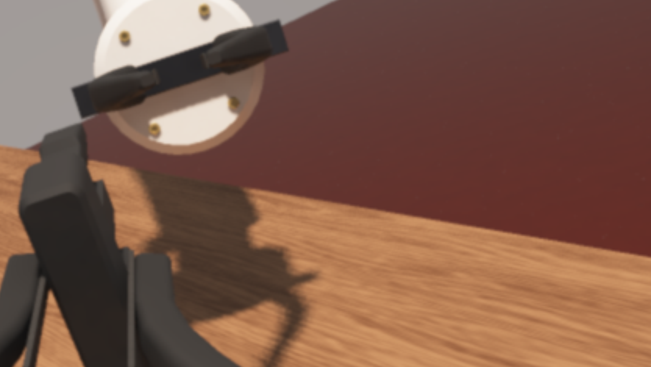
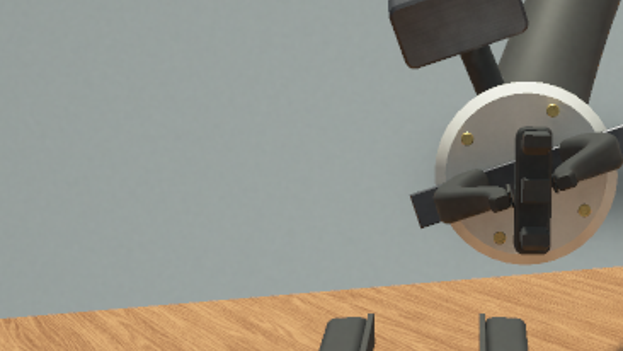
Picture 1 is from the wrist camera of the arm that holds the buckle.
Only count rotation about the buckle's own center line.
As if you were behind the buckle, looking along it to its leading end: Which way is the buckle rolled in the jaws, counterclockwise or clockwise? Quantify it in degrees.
counterclockwise, 19 degrees
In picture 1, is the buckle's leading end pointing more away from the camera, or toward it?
away
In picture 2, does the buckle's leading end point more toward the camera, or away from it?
toward
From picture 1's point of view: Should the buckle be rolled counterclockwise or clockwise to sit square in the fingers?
clockwise
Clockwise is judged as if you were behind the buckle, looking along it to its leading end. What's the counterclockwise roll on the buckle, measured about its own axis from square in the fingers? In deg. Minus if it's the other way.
19
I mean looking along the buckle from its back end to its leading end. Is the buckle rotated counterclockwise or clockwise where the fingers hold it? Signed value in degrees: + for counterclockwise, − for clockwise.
19
